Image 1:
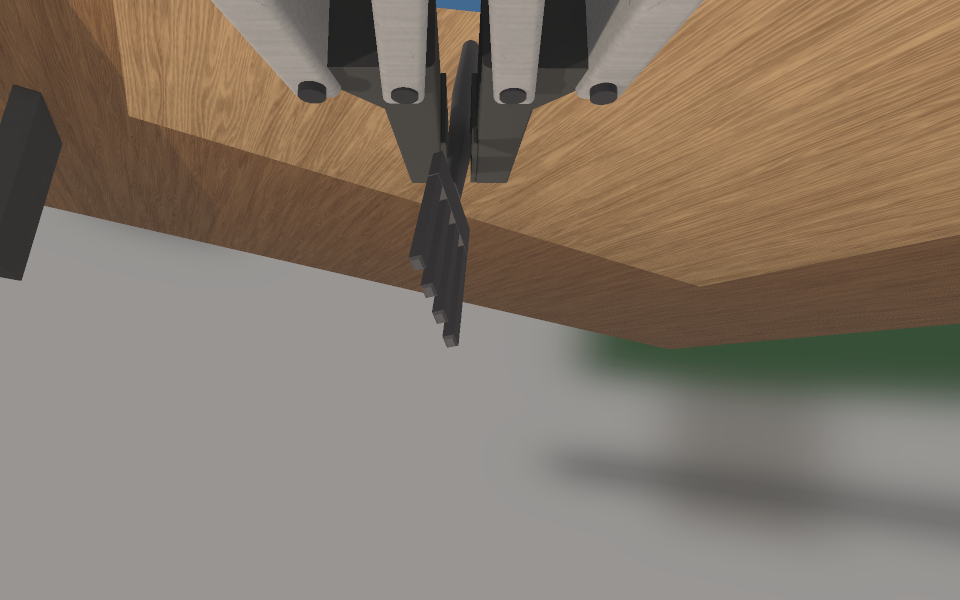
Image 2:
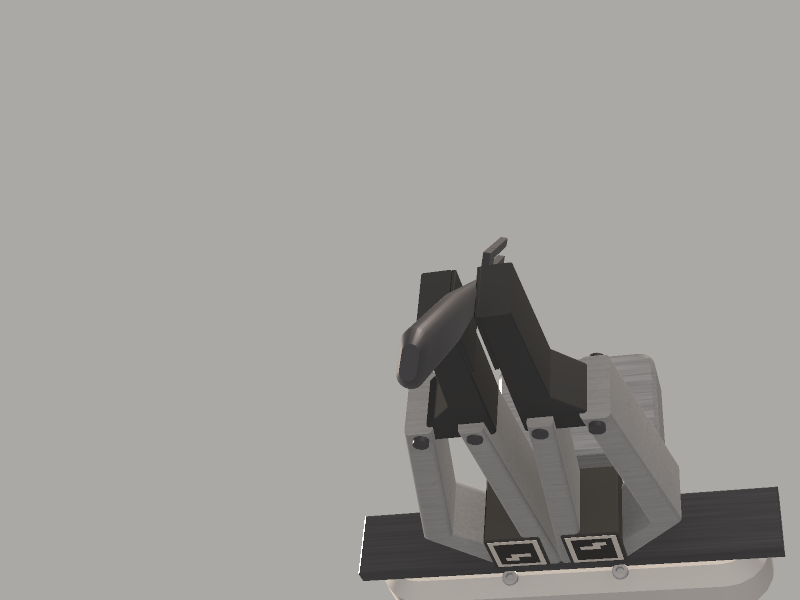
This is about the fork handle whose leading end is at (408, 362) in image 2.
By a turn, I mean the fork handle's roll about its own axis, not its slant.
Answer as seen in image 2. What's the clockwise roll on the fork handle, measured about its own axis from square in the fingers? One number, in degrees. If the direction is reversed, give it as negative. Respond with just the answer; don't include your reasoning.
17.1

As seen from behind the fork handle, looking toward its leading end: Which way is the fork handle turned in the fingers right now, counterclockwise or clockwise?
Counterclockwise

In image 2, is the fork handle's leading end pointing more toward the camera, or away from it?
Toward
